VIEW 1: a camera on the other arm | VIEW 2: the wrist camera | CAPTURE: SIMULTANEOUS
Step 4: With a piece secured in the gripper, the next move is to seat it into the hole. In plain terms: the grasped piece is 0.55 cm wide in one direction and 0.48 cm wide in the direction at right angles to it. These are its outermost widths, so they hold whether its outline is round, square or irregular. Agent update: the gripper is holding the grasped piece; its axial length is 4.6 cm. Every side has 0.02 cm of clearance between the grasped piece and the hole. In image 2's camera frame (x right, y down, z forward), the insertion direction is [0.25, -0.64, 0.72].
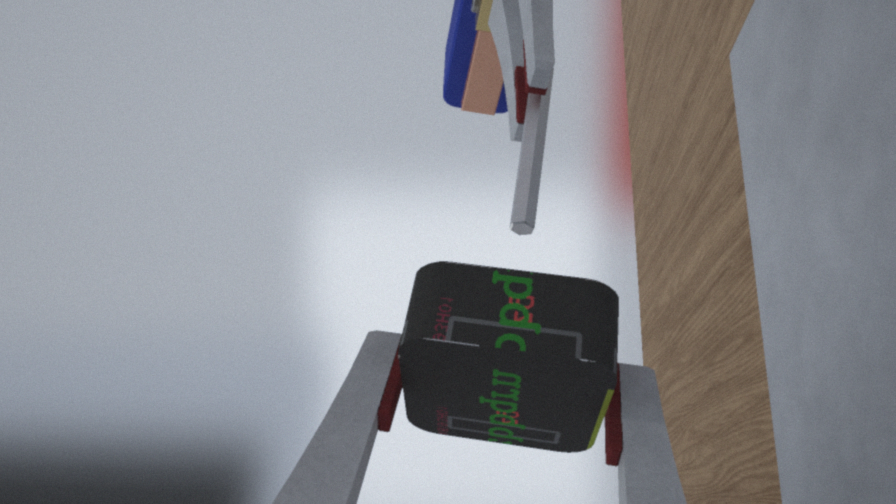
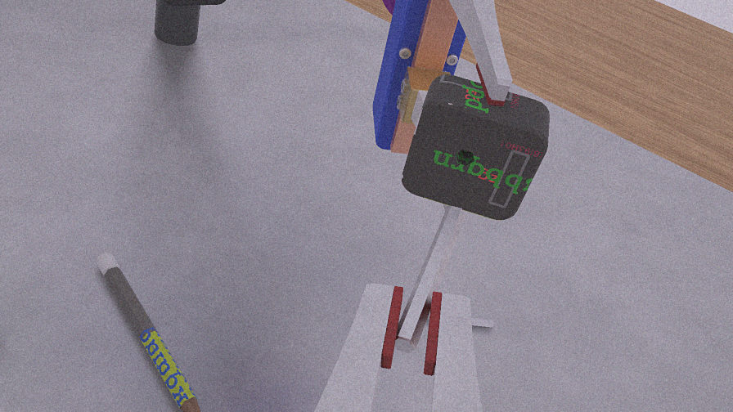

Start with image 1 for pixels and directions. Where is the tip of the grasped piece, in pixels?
[521, 229]
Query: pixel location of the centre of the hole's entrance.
[500, 316]
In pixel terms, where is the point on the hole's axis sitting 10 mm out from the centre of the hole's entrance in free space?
[506, 272]
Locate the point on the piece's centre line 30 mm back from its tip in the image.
[536, 119]
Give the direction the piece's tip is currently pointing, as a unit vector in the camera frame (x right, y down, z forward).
[-0.16, 0.85, -0.51]
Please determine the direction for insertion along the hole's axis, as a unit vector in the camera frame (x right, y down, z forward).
[-0.16, 0.79, -0.59]
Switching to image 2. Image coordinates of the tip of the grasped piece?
[455, 213]
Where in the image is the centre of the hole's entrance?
[464, 157]
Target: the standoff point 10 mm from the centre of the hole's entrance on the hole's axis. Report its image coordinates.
[460, 178]
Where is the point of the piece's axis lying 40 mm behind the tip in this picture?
[411, 326]
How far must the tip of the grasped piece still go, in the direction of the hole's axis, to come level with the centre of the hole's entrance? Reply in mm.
22 mm
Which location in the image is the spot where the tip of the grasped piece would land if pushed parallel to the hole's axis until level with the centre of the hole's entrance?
[466, 163]
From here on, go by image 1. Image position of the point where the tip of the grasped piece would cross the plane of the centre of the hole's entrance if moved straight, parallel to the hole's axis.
[509, 320]
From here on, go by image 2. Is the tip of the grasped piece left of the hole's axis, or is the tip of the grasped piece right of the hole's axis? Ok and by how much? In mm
Right, 1 mm
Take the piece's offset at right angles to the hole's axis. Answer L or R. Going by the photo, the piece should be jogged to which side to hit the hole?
L
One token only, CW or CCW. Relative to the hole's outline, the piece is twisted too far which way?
CCW
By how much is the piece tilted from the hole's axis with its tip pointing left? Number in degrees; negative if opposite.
-6
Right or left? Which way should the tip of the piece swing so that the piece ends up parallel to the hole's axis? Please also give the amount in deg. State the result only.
Left, 6°
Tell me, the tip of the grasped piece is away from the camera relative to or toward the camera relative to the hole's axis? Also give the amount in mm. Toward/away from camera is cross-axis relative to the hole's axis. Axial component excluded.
Away, 2 mm
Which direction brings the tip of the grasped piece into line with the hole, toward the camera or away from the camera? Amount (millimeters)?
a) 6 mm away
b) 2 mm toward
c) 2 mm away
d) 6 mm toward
b
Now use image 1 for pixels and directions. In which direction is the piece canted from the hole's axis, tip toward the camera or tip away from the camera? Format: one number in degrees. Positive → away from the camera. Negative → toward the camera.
+6
